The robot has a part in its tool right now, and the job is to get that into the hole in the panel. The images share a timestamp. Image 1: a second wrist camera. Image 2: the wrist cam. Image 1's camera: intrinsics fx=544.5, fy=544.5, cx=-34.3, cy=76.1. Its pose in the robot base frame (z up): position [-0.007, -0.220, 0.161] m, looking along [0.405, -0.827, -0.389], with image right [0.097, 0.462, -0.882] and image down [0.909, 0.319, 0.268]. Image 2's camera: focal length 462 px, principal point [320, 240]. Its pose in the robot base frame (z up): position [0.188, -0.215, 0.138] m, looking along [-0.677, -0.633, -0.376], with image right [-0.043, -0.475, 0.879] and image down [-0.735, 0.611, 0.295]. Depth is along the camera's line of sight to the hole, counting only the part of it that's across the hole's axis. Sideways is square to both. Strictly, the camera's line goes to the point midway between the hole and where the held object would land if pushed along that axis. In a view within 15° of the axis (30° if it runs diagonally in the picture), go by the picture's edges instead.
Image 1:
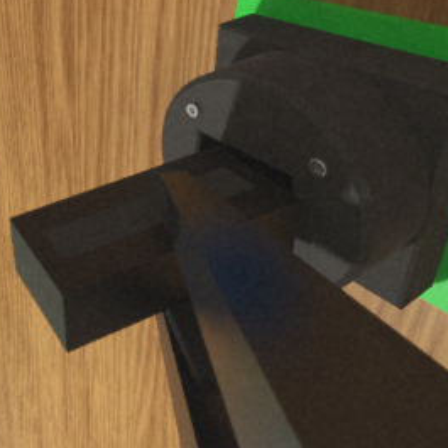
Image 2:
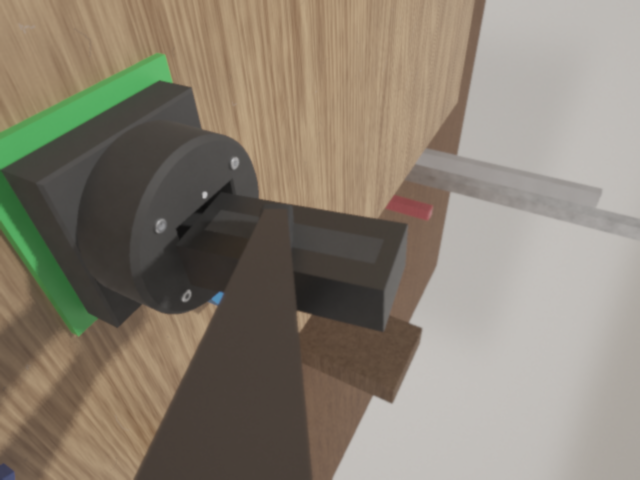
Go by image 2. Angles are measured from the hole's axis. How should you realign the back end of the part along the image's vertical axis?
Tilt it down
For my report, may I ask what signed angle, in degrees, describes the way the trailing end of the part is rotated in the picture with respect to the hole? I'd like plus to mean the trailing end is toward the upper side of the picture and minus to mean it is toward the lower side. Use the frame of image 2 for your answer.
+8°
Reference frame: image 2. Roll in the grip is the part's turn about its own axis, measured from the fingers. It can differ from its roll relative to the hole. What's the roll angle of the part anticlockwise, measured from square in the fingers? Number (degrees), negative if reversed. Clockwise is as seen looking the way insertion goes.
-1
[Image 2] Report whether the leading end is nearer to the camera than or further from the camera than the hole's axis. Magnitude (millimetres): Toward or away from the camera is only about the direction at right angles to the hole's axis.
Nearer, 4.2 mm
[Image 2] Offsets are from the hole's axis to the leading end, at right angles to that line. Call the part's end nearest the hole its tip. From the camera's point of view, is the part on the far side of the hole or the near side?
The near side
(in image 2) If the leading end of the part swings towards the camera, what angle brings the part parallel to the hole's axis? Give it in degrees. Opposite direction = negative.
-3
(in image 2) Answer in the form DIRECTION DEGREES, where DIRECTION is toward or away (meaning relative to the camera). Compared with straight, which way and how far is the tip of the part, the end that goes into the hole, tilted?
toward 3
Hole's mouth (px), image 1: [238, 181]
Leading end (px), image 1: [252, 197]
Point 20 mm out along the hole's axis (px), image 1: [185, 207]
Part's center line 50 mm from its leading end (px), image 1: [85, 262]
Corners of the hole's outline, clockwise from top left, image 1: [199, 132], [291, 178], [281, 236], [194, 184]
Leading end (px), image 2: [205, 237]
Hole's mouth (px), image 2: [211, 224]
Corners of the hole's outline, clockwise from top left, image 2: [177, 229], [231, 180], [240, 220], [190, 269]
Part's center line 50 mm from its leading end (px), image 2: [351, 267]
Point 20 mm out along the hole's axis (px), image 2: [260, 241]
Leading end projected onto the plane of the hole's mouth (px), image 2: [199, 235]
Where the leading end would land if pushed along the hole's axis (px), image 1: [258, 193]
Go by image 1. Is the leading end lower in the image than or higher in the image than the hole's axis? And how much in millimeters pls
Lower, 5.1 mm
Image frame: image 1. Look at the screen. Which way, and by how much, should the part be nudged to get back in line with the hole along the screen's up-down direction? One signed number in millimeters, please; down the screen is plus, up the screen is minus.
-5.1 mm
